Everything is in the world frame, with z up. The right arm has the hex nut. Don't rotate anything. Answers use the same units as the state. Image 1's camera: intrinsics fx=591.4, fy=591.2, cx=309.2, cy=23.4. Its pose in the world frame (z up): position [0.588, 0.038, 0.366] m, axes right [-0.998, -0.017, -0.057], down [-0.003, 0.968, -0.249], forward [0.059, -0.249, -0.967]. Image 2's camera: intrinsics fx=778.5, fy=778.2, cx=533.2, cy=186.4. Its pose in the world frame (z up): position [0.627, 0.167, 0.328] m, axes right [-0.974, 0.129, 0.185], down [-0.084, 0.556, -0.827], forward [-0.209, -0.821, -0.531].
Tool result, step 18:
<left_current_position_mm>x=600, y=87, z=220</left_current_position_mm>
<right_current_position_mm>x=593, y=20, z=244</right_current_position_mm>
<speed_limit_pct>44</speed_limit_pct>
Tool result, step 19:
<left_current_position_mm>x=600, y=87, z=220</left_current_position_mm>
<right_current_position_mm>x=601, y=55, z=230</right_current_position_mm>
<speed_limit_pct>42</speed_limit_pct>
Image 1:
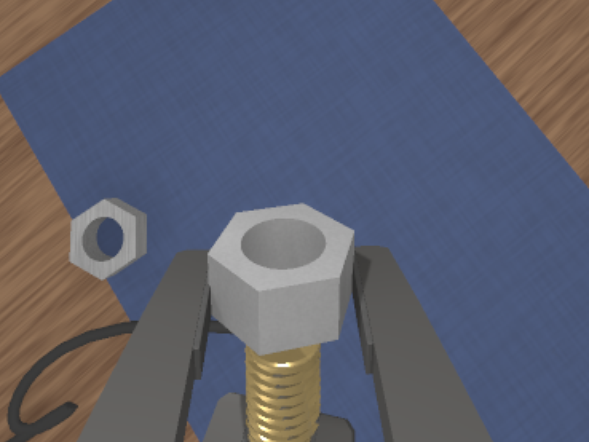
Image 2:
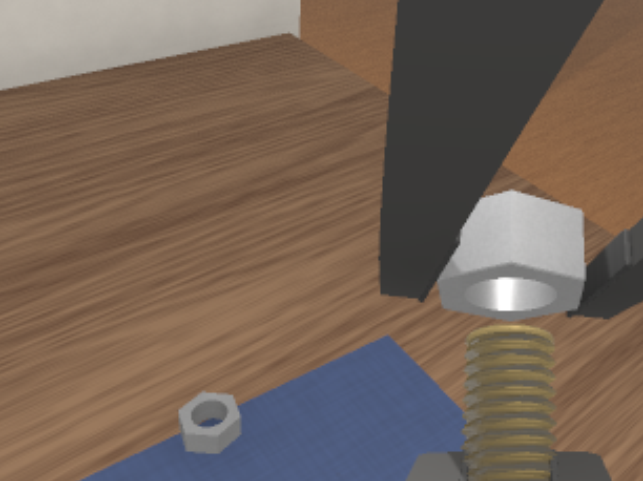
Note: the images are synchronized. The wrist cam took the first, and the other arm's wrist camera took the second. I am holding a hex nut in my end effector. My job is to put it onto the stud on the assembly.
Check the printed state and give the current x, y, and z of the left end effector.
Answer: x=600, y=87, z=220
